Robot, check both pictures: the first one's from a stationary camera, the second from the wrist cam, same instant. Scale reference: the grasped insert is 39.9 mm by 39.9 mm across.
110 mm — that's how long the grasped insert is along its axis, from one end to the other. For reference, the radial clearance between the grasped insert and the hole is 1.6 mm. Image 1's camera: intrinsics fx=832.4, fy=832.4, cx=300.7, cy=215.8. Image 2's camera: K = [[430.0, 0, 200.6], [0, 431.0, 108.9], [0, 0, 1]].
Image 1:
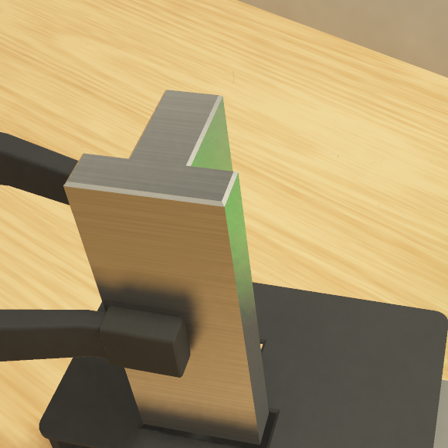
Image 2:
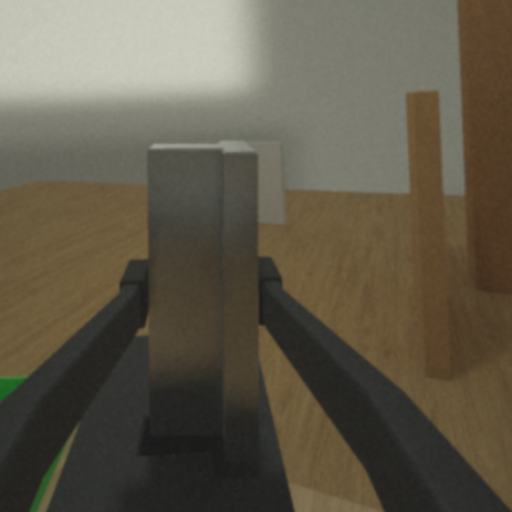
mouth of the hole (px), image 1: [221, 385]
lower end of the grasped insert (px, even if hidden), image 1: [218, 384]
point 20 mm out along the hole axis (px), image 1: [216, 349]
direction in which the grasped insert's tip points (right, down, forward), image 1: [0.04, 0.70, 0.71]
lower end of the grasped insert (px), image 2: [202, 421]
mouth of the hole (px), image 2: [196, 432]
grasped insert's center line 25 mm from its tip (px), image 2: [201, 359]
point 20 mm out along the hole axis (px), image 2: [193, 382]
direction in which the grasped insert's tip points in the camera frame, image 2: [0.01, 1.00, 0.02]
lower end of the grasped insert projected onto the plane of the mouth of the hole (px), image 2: [202, 431]
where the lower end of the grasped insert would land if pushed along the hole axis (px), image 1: [219, 391]

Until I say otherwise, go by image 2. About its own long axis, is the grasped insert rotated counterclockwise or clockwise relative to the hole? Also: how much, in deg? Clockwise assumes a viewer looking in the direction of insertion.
0°

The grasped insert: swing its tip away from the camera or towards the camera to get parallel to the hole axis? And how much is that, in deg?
1° towards

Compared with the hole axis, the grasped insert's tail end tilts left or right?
right

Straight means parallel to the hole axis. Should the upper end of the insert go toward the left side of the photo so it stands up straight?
Yes

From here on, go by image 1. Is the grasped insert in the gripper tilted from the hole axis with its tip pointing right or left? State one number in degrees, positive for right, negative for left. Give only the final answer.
+2
